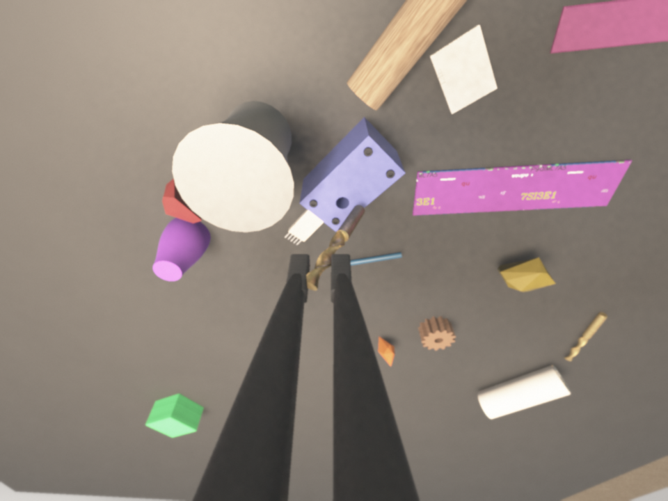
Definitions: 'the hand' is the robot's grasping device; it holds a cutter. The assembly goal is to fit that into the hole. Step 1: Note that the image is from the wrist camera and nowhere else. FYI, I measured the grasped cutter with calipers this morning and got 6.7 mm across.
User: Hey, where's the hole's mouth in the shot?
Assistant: (342, 203)
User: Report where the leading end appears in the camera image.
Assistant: (359, 209)
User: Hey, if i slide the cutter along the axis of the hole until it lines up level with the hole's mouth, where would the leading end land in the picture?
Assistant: (358, 205)
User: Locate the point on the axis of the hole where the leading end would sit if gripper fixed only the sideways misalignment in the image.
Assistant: (342, 207)
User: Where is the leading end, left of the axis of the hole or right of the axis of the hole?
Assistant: right
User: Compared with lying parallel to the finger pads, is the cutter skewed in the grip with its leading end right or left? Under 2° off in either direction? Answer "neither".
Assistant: right
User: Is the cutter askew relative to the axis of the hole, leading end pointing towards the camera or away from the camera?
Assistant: away
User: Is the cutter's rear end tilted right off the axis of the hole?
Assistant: no
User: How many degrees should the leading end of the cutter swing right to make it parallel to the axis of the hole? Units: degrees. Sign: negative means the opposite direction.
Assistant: -19
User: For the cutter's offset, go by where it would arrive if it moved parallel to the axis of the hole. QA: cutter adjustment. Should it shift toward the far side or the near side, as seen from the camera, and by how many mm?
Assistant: Near side, 2.8 mm
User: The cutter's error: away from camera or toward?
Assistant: Away from the camera.
